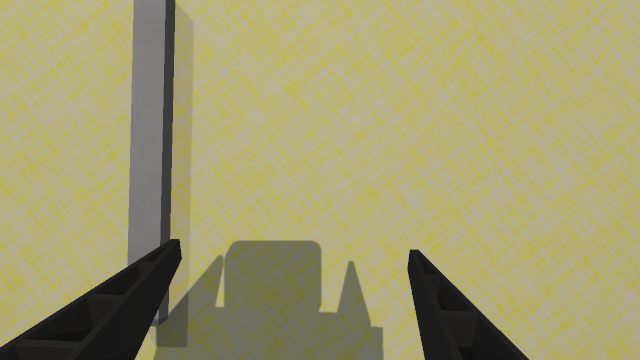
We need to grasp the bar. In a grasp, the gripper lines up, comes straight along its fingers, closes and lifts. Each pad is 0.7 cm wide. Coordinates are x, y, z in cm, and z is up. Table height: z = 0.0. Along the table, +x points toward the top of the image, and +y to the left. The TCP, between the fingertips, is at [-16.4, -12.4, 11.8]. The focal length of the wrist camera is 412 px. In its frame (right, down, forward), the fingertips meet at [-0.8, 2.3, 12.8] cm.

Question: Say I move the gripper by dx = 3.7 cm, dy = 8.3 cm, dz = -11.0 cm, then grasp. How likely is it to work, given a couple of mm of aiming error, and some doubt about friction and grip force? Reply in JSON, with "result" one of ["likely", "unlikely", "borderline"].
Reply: {"result": "likely"}

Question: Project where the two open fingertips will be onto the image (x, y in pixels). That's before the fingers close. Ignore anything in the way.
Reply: [107, 156] and [227, 161]

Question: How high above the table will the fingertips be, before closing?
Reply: 0.9 cm

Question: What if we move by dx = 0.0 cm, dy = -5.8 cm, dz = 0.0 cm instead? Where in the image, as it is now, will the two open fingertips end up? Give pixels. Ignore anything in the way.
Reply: [366, 249] and [599, 259]

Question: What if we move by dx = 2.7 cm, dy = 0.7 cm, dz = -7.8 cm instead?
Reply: [223, 171] and [364, 177]

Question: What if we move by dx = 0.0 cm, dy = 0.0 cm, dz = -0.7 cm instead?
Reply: [188, 245] and [404, 255]

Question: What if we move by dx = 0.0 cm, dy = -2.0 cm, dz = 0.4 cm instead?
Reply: [241, 251] and [479, 262]
